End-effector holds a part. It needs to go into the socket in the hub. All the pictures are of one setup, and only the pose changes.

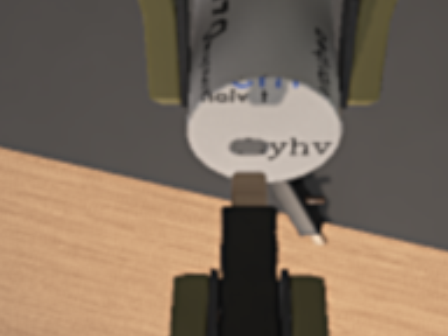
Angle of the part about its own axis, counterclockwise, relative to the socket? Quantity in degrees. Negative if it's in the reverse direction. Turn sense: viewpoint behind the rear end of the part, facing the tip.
0

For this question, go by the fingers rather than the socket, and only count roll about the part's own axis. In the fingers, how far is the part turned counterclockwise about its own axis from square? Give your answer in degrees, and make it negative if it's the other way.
0

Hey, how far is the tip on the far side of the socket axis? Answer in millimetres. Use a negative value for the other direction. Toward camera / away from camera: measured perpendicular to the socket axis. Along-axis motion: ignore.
0.0

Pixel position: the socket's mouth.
[249, 147]

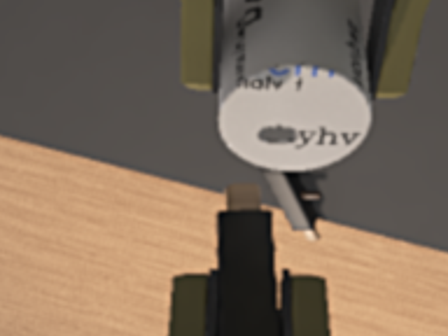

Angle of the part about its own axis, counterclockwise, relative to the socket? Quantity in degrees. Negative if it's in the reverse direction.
3

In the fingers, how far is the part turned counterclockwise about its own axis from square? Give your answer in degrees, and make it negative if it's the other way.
0

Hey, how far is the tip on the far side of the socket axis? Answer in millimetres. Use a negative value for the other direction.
3.6

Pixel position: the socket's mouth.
[278, 135]

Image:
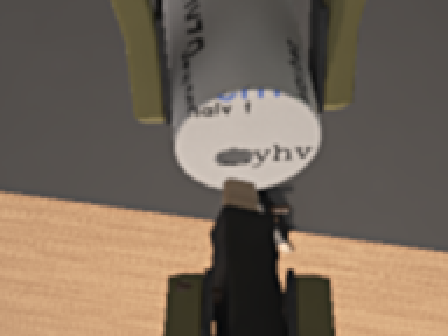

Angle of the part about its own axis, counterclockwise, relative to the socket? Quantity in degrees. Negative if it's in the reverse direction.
-20

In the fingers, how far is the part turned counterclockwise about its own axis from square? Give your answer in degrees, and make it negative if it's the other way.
-20

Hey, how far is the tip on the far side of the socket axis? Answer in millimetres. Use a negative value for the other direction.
-3.6

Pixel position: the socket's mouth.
[234, 157]
